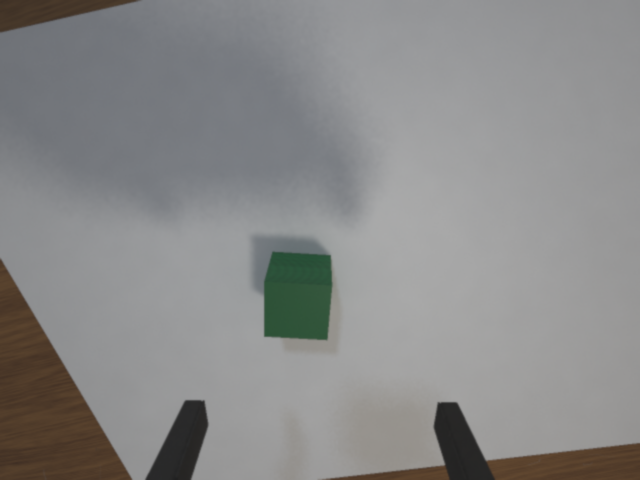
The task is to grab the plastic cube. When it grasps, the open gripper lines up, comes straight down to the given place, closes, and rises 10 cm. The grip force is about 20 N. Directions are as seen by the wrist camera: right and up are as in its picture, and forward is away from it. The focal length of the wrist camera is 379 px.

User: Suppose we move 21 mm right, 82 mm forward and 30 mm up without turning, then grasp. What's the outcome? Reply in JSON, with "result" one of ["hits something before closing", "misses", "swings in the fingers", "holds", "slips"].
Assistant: {"result": "hits something before closing"}

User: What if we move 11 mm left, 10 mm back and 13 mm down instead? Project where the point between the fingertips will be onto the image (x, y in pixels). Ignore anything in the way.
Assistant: (283, 476)

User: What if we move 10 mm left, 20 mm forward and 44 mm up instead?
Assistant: (293, 267)
